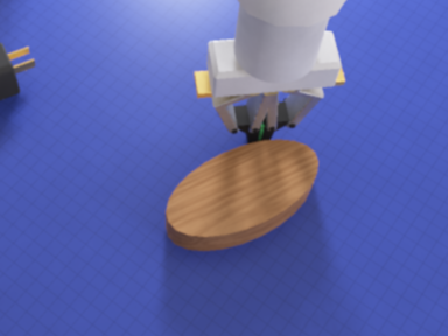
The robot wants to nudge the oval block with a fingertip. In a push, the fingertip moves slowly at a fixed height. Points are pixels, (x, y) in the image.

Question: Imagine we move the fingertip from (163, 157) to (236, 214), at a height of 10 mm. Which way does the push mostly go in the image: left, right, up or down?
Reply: right

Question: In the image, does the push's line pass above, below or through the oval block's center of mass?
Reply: Below it

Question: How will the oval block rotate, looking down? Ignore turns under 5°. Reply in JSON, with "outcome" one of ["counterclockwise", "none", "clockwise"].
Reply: {"outcome": "counterclockwise"}
